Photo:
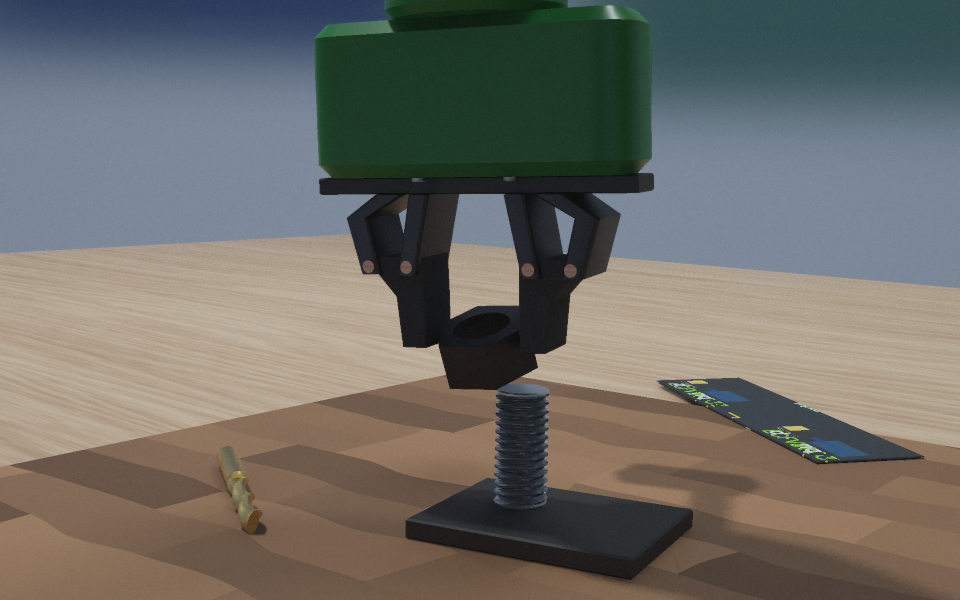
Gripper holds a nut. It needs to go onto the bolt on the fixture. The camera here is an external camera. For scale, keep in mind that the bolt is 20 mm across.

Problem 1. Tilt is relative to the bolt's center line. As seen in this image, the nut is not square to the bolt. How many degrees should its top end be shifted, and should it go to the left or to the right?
13.2 degrees, to the right
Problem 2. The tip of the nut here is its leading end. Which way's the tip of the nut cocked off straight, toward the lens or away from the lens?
Away
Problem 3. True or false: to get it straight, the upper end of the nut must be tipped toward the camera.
False
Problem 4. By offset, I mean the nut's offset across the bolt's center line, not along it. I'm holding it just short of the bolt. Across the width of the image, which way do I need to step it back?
To the right.
